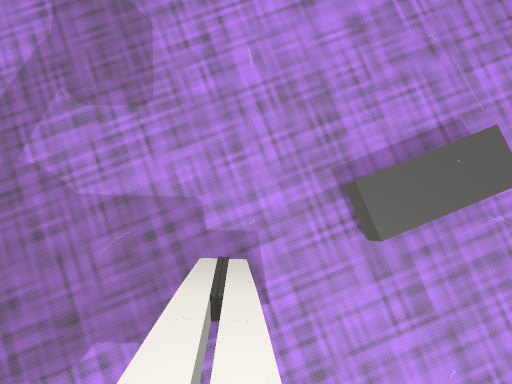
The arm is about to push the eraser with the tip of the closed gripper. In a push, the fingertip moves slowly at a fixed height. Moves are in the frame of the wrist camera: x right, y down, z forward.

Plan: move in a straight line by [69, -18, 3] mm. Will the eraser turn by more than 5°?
Yes
